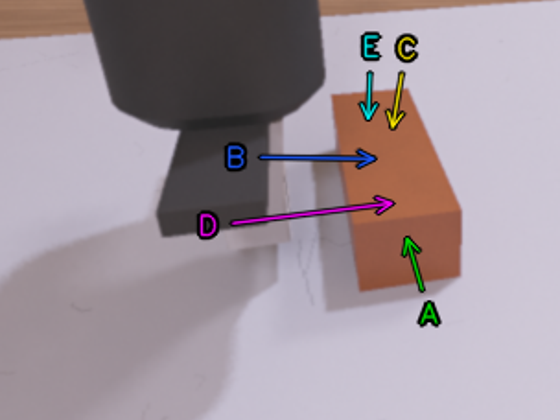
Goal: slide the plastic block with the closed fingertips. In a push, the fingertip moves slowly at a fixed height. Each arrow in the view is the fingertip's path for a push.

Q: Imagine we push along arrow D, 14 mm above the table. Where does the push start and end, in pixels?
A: From (232, 223) to (391, 203)

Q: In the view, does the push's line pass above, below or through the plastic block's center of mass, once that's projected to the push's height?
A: Below it

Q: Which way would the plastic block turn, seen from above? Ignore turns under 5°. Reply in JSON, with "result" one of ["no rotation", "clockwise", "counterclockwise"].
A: {"result": "counterclockwise"}
